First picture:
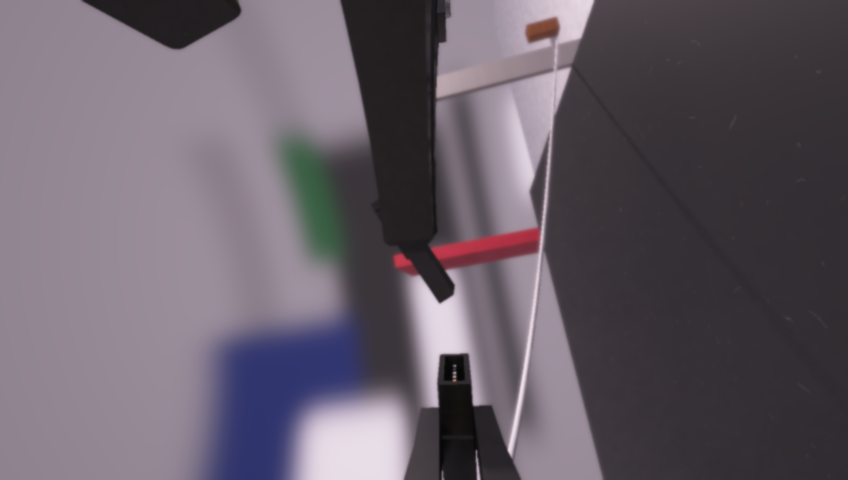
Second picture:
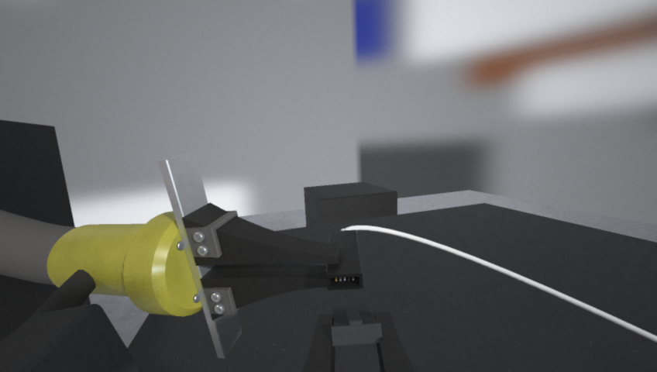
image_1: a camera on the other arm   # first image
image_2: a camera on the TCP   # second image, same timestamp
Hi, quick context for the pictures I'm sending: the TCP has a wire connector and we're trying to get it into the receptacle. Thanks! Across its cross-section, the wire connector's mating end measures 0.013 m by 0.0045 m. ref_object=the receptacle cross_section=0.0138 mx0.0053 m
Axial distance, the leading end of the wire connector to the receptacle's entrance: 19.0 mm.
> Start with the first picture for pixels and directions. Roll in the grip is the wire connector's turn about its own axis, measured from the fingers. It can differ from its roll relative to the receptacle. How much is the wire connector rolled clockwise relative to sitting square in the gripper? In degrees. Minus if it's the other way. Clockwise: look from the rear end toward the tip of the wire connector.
-1.1
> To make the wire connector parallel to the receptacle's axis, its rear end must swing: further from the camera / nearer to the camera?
Nearer
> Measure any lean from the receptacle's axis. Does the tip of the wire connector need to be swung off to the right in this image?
No.
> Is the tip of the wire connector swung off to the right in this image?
Yes.
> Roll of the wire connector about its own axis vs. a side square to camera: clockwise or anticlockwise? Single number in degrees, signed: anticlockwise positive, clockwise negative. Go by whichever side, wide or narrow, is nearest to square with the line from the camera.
-8.0
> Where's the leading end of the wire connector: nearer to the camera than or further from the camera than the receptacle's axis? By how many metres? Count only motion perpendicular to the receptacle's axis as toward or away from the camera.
Further, 0.0016 m
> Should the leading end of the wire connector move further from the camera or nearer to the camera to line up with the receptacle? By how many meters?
Nearer, 0.0016 m
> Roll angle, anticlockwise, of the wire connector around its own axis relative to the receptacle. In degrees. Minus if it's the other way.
-0.1
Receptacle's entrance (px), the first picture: (454, 367)
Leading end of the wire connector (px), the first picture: (448, 294)
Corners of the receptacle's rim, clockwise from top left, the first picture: (444, 356), (463, 355), (465, 380), (443, 381)
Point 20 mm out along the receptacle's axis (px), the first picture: (449, 292)
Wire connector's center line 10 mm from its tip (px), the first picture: (426, 262)
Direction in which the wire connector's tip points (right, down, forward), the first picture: [0.56, 0.83, -0.04]
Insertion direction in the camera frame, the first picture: [0.07, 0.99, 0.09]
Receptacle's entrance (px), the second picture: (344, 281)
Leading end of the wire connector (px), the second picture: (349, 311)
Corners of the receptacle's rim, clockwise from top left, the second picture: (329, 277), (359, 276), (359, 286), (330, 287)
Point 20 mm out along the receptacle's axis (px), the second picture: (345, 314)
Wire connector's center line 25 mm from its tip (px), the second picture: (355, 330)
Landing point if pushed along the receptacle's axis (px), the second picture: (348, 281)
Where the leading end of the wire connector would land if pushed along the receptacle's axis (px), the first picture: (452, 364)
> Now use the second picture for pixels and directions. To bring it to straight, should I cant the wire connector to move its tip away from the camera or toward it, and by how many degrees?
Tip toward the camera, 30.8°
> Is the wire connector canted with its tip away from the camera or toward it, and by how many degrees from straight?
Tip away from the camera, 30.8°
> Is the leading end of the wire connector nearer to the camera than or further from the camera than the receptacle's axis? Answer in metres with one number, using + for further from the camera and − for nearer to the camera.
-0.0004
